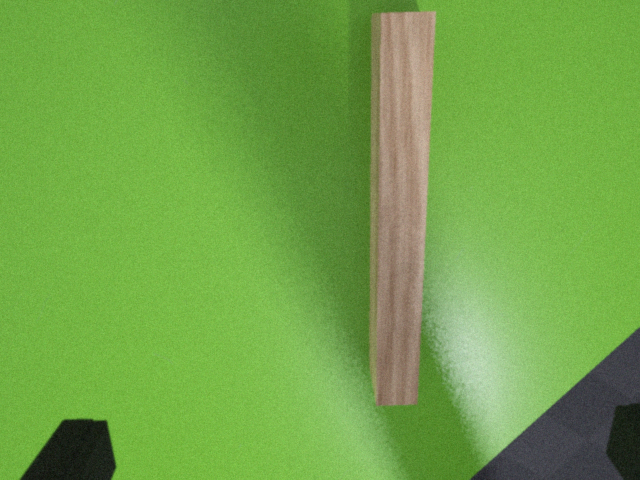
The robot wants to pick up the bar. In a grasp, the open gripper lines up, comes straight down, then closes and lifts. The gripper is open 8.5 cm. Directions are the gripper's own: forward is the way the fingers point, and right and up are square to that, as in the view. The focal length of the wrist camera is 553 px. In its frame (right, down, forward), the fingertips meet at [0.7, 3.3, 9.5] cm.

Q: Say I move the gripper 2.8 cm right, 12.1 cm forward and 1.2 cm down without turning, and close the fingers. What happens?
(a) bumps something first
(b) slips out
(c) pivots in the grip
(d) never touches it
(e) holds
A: d

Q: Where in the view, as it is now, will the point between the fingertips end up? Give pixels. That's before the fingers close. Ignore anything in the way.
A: [406, 237]

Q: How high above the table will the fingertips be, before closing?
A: 3.7 cm
